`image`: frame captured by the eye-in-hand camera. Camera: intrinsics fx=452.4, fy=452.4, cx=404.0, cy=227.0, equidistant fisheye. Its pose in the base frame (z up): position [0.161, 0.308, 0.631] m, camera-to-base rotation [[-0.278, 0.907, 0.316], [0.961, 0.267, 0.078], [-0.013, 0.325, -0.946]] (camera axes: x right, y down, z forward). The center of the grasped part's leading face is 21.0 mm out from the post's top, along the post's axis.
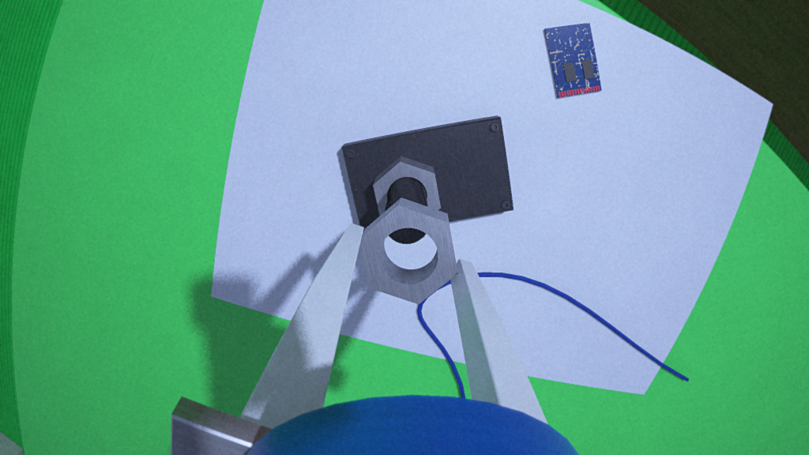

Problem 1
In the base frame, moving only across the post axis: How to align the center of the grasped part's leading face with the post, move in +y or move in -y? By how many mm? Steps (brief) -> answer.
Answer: Move right ≈ -2.3 mm, along [-0.27, 0.96, 0.00]
Move away from the camera ≈ -3.0 mm, along [0.96, 0.27, 0.00]
y: -2.3 × 0.96 + -3.0 × 0.27 = -3.0 mm
Answer: 3.0 mm -y
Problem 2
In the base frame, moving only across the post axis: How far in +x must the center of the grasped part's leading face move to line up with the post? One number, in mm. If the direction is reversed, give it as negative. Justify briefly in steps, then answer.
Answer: Move right ≈ -2.3 mm, along [-0.27, 0.96, 0.00]
Move away from the camera ≈ -3.0 mm, along [0.96, 0.27, 0.00]
x: -2.3 × -0.27 + -3.0 × 0.96 = -2.3 mm
Answer: -2.3
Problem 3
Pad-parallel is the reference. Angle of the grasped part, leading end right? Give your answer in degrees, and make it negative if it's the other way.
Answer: +6
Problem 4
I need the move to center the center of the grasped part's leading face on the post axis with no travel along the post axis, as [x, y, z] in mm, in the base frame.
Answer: [-2.3, -3.0, 0.0]
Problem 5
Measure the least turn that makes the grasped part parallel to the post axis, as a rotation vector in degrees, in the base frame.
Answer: [-4, 5, 0]
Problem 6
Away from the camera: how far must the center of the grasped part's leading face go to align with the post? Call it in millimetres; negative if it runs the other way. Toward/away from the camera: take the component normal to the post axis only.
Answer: -3.0
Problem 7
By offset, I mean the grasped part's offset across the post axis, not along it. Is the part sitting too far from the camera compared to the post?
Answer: Yes
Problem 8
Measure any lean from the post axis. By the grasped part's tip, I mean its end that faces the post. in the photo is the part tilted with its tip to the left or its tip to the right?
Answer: right
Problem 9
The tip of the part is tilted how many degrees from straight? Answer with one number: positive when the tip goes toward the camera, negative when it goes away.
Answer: -6°
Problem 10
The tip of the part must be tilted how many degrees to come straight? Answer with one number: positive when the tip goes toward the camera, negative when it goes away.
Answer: +6°
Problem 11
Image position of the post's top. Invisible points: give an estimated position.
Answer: x=406, y=223
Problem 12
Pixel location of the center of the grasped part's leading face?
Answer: x=410, y=243
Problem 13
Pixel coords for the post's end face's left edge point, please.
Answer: x=384, y=223
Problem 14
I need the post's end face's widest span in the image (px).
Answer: 43
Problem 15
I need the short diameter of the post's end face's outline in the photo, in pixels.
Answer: 40
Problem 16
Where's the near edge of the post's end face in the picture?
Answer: x=406, y=202
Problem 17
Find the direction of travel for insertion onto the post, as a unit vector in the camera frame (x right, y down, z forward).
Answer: [0.01, -0.33, 0.95]
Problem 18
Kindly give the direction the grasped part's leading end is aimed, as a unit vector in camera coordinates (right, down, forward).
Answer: [0.06, -0.22, 0.97]
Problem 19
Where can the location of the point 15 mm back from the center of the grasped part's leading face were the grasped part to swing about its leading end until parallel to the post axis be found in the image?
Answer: x=410, y=256
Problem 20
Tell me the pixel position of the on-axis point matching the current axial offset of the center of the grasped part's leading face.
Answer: x=405, y=237
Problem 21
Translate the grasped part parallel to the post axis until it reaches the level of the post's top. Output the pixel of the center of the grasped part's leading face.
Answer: x=410, y=229
